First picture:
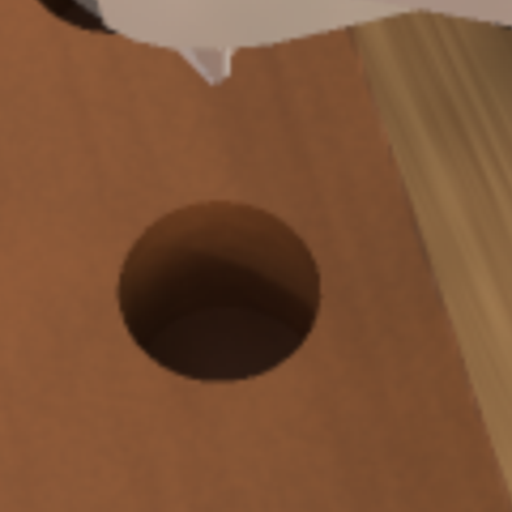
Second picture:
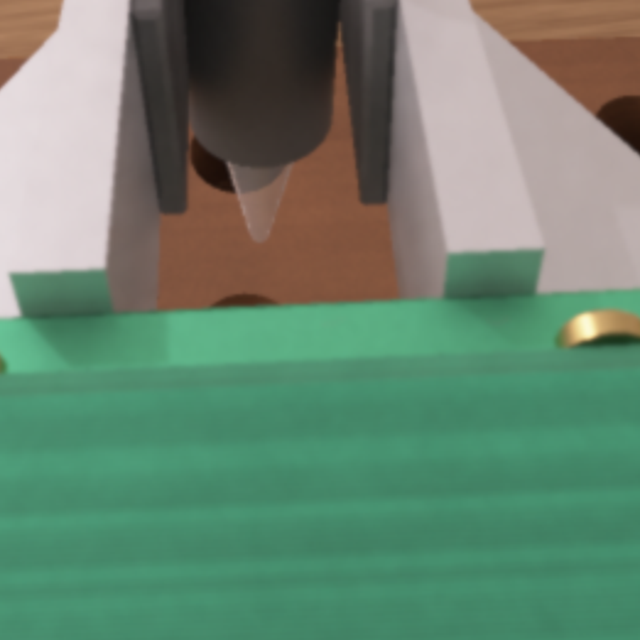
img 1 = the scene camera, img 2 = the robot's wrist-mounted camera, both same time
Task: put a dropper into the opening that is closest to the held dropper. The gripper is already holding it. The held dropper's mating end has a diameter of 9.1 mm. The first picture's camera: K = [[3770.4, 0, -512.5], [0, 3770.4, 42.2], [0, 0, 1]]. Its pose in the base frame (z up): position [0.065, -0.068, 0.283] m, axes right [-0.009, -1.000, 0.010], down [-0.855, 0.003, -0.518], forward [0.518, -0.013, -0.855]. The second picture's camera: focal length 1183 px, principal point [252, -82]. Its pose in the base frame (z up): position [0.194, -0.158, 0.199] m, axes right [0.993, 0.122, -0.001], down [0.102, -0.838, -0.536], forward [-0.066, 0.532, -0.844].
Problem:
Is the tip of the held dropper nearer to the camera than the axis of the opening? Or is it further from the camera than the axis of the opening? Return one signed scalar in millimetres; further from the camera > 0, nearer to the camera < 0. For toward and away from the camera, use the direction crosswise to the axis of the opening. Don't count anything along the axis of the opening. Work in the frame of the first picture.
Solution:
2
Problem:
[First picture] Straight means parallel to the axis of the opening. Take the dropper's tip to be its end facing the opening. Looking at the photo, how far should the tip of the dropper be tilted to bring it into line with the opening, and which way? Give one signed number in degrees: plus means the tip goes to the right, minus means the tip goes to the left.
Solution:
-7°
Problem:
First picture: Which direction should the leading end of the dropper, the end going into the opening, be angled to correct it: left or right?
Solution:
left
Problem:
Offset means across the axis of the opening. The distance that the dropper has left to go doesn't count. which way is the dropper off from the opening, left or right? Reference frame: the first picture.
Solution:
right
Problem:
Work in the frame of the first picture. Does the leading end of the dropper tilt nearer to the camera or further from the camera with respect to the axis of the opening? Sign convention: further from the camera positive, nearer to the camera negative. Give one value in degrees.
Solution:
0
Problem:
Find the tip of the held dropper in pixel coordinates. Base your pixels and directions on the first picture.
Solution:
[216, 70]
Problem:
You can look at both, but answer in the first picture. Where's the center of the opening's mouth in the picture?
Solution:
[219, 290]
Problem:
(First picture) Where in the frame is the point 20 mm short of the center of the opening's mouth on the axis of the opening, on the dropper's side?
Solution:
[208, 165]
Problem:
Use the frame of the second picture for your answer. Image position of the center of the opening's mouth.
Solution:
[245, 346]
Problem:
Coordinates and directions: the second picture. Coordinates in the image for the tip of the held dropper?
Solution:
[259, 235]
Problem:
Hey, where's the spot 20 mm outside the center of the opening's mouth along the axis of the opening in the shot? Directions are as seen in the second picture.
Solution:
[243, 268]
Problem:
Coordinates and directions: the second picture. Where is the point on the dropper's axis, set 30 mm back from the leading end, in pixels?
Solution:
[261, 33]
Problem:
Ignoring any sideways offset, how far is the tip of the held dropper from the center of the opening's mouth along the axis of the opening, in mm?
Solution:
29 mm
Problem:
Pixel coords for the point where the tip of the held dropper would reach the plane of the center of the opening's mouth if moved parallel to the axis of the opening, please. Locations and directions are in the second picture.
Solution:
[260, 355]
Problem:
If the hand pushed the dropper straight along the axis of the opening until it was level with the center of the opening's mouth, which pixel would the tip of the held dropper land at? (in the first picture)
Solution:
[230, 263]
